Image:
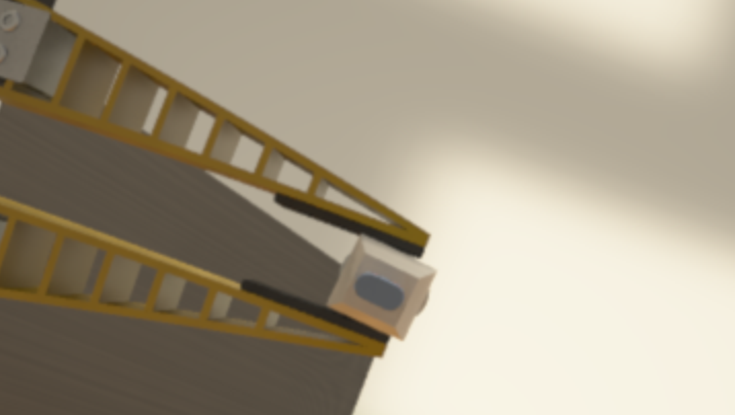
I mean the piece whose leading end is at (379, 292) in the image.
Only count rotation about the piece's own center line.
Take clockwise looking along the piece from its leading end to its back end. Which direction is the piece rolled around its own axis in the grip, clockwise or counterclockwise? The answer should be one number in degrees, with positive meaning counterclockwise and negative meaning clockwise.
-4
